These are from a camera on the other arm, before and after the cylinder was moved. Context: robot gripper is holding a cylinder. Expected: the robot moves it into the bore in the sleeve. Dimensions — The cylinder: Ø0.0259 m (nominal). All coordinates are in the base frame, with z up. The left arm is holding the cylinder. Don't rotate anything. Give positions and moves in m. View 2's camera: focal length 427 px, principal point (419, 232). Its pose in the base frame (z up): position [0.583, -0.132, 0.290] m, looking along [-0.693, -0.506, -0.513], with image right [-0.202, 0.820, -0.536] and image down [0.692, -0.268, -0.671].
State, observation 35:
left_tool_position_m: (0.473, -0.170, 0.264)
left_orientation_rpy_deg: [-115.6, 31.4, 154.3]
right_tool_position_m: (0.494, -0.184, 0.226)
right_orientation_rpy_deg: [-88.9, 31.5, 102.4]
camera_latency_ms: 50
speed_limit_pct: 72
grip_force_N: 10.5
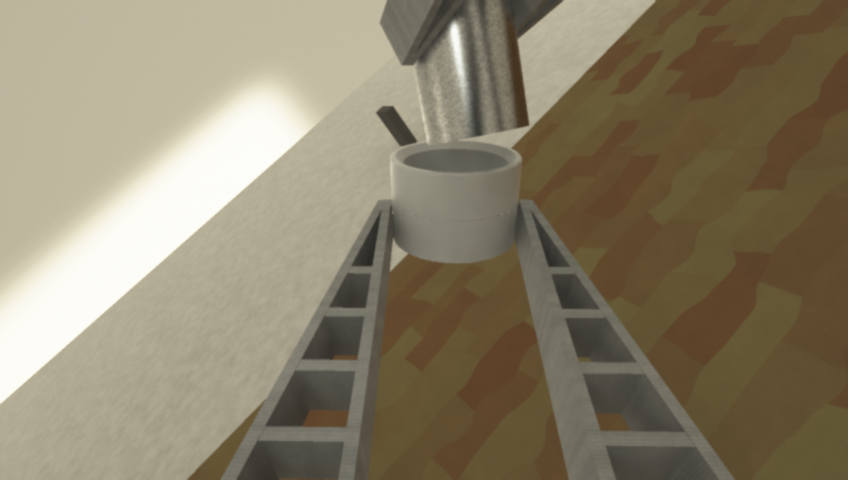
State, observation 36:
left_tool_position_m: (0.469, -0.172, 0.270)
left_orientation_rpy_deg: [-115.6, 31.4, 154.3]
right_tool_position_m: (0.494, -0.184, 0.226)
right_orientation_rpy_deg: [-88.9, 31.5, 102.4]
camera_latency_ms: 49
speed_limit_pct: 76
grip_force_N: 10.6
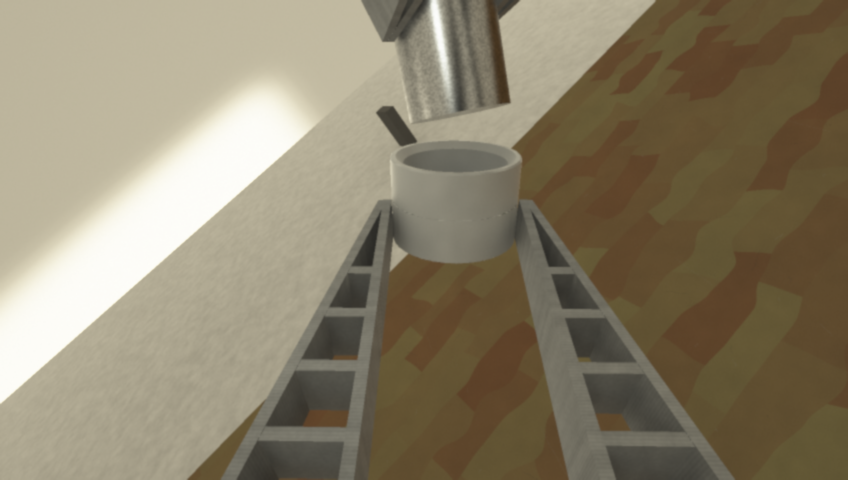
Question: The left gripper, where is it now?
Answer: (0.469, -0.172, 0.270)
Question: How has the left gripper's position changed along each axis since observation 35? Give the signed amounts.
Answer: (-0.004, -0.002, 0.006)
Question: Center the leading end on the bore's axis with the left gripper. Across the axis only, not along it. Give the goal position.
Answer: (0.467, -0.173, 0.270)
